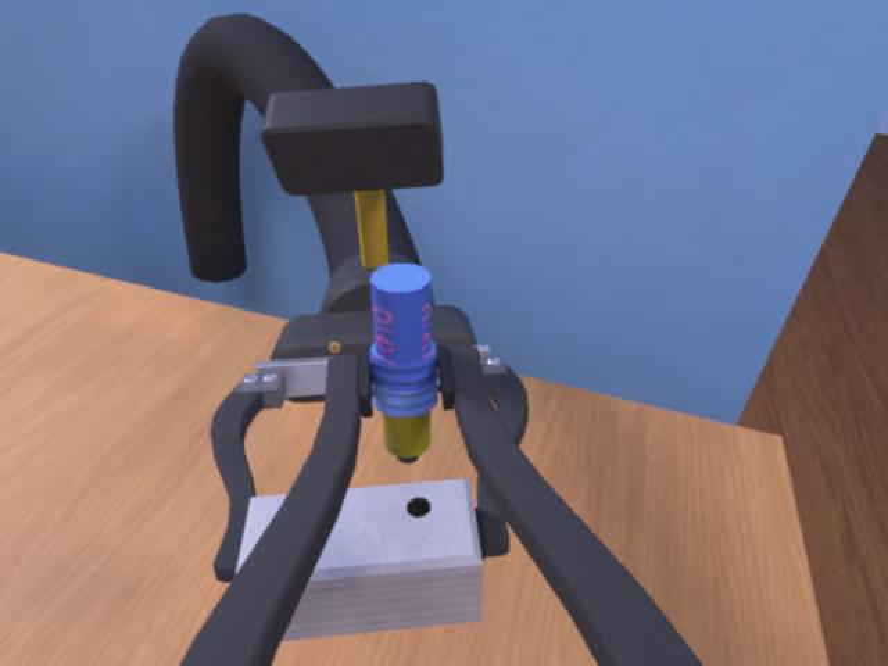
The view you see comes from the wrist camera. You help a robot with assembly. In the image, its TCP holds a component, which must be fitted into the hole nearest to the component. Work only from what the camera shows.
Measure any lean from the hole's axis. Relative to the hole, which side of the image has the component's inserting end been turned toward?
Left
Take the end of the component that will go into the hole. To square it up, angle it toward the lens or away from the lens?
Away from the lens
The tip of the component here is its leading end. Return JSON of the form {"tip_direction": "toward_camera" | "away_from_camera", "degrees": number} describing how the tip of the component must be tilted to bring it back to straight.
{"tip_direction": "away_from_camera", "degrees": 2}
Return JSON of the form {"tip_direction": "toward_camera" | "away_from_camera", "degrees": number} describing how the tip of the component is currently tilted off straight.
{"tip_direction": "toward_camera", "degrees": 2}
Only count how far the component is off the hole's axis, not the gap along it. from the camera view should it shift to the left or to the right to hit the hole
to the right
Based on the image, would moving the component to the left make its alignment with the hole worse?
Yes
